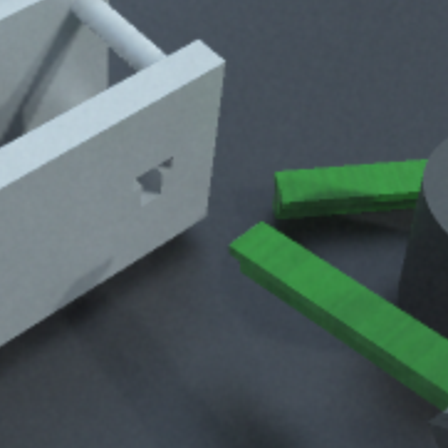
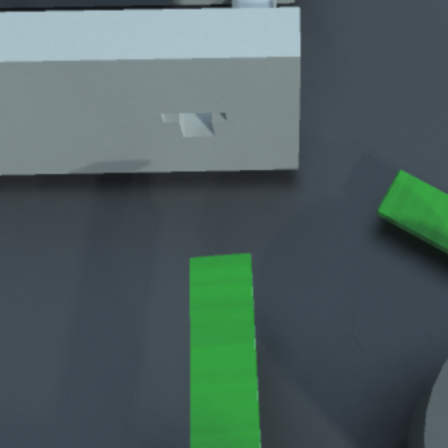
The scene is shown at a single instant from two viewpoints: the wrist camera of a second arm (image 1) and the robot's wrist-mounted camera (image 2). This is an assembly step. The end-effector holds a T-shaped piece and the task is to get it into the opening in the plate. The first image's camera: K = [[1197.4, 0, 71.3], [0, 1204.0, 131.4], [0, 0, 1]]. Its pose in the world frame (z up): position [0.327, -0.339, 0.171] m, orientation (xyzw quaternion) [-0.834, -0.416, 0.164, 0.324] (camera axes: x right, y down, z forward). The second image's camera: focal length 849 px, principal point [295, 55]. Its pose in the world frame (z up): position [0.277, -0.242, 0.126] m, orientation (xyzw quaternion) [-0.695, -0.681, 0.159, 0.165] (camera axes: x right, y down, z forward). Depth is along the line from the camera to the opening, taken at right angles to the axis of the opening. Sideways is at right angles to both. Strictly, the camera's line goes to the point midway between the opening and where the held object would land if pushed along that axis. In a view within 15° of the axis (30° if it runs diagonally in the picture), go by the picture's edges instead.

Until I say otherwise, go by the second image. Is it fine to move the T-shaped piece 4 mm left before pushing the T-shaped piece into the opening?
No. Tilt the T-shaped piece's back end 2° left and 11° farther from the camera, pivoting on its tip. Then make that move, and guide it straight in.
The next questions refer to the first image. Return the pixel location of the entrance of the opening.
[152, 184]
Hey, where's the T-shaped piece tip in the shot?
[244, 248]
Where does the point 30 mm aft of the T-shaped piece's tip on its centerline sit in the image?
[402, 353]
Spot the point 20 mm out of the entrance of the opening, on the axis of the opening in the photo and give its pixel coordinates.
[235, 265]
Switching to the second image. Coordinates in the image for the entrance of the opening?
[196, 125]
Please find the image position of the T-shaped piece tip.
[222, 266]
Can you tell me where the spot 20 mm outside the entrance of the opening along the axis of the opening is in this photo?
[191, 280]
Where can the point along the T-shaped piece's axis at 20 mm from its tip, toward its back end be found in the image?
[227, 441]
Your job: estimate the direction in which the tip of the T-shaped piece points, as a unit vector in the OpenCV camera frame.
[-0.08, -0.79, 0.61]
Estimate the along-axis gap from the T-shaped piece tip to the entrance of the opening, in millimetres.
18 mm
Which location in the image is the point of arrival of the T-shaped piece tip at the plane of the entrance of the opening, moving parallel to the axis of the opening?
[224, 126]
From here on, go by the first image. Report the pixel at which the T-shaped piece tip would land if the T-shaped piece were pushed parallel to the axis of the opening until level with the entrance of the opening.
[169, 177]
